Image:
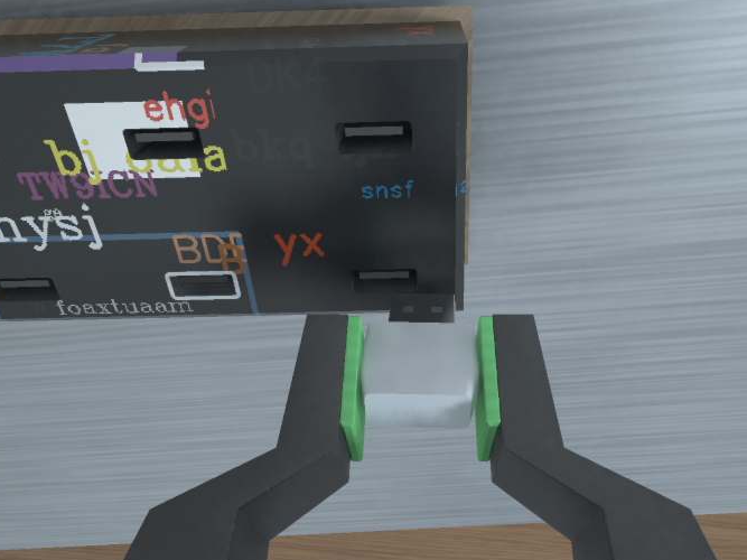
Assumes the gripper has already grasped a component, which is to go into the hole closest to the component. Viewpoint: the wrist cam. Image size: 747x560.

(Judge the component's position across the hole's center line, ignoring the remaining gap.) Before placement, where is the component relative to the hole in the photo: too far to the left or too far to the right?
It's too far to the right.
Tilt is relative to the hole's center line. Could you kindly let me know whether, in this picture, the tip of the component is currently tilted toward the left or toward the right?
The tip is tilted toward the right.
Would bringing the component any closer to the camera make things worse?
No
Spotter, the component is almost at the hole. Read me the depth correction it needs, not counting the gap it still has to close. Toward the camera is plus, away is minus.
+2.8 mm
